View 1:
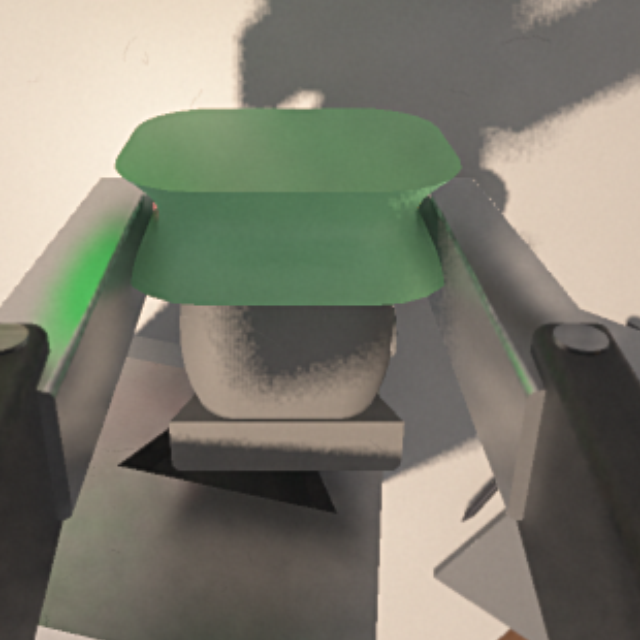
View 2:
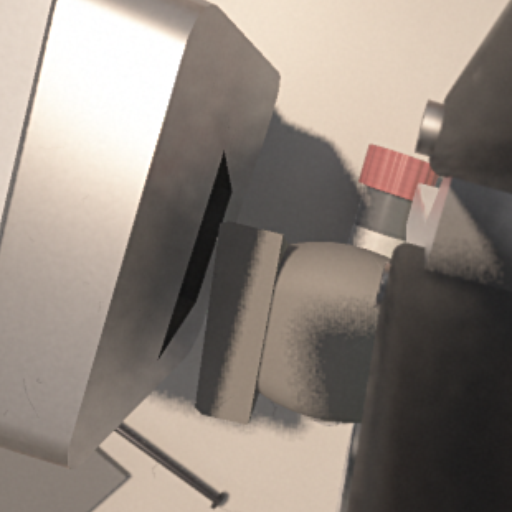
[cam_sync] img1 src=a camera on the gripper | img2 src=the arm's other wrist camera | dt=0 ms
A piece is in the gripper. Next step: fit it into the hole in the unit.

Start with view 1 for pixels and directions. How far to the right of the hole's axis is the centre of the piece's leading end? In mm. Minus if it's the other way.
7.7

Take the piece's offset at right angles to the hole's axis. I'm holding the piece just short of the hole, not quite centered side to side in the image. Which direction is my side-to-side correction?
Leftward.

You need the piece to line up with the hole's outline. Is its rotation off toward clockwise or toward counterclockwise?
It's off toward counterclockwise.

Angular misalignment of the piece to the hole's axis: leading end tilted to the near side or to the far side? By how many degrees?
1° to the far side

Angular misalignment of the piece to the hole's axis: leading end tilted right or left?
Right

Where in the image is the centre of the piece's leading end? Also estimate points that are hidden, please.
(286, 439)

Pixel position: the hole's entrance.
(235, 457)

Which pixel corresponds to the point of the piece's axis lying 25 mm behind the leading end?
(286, 306)

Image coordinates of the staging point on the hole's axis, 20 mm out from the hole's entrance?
(250, 355)

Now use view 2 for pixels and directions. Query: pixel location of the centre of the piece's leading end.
(219, 306)

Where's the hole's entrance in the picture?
(202, 254)

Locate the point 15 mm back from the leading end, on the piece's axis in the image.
(304, 327)

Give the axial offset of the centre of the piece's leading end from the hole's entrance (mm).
5.2

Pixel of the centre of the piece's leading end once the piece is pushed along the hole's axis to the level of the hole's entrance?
(189, 295)

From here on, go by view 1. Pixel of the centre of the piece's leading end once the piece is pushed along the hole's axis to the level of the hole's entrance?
(281, 464)

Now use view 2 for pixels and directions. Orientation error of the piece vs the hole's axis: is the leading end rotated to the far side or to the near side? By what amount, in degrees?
4° to the far side

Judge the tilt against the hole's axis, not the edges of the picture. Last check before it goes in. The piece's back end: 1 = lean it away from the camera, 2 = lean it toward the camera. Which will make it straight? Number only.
1
